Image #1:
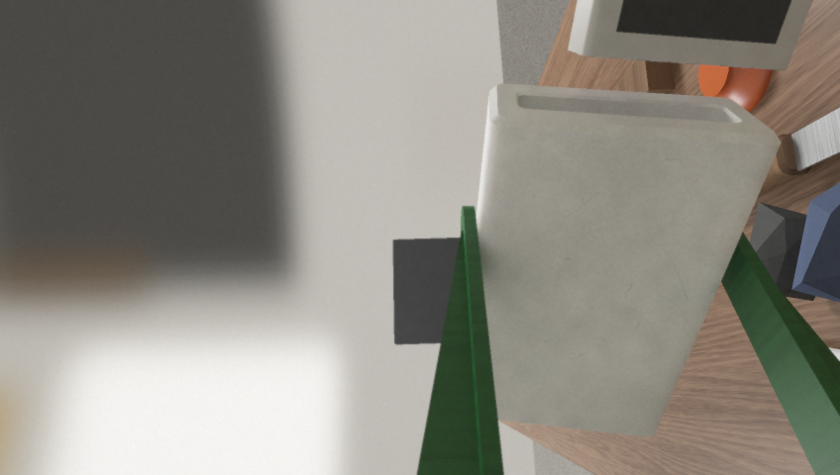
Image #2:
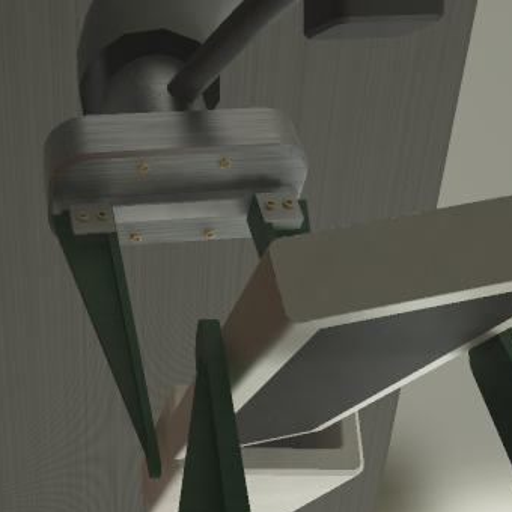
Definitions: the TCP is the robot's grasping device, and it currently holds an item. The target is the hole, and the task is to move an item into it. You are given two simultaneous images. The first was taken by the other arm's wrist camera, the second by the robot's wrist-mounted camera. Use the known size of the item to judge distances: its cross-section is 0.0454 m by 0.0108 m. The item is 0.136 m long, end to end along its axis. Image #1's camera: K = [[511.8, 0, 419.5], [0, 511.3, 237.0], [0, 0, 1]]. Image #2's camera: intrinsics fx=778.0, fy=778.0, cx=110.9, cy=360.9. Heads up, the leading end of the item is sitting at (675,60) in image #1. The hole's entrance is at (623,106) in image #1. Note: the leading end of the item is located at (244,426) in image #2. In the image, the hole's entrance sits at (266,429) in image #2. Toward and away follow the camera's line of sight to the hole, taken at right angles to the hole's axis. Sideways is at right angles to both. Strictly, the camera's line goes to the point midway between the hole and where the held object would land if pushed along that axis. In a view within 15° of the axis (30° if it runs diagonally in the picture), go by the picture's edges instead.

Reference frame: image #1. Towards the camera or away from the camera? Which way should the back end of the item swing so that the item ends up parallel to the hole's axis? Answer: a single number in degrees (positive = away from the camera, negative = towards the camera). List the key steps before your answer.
Tip at (675,60)
10 mm back along its center line: (690,9)
If it were straight, that would be at (690,9)
The difference has a component of 0.7 px away from the camera
At about 0.63 px/mm, that's 0.7 / 0.63 = 1.1 mm
Its back end leans asin(1.1 / 10) = 6° that way, so its tip points towards the camera
So: -6
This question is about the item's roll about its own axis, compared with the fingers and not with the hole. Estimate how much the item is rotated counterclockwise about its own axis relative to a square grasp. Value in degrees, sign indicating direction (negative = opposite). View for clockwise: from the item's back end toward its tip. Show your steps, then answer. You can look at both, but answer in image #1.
Across its tip, its midline runs from (574,52) to (771,66)
Square in the fingers, that would run from (568,50) to (784,70)
So it's rolled about 12° counterclockwise
So: 12
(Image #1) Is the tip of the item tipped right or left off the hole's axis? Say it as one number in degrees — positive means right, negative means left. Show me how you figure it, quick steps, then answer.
Tip at (675,60)
10 mm back along its center line: (690,9)
If it were straight, that would be at (690,9)
The difference has a component of 0.1 px right
At about 5.3 px/mm, that's 0.1 / 5.3 = 0.0 mm
Its back end leans asin(0.0 / 10) = 0° that way
So: 0
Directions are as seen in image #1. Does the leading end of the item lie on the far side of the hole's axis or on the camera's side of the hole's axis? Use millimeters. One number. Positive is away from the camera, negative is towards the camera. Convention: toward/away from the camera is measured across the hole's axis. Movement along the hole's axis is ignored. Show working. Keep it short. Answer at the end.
Image #1: tip at (675,60), hole at (623,106)
Image #2: tip at (244,426), hole at (266,429)
Let g be the gap along the axis, d the offset away from image #1's camera, and s the offset to the right in image #1
s ≈ 8.0 mm
In image #1 it looks 10.9 mm out along the axis: 0.96 g + 0.28 d - 0.01 s = 10.9
In image #2 it looks -3.8 mm out along the axis: 0.35 g - 0.83 d - 0.43 s = -3.8
Solving: g = 10.1 mm, d = 4.7 mm
So: 4.7
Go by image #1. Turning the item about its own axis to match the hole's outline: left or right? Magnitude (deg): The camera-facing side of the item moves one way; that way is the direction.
12° left
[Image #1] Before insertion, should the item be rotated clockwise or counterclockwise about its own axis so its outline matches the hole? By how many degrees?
12° clockwise
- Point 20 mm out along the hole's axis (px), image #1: (647,9)
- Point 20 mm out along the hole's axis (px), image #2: (283,410)
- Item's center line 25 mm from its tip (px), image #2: (262,411)
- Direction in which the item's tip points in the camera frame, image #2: [-0.02, 0.24, 0.97]
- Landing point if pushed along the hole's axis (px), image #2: (237,435)
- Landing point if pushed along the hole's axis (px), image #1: (662,106)
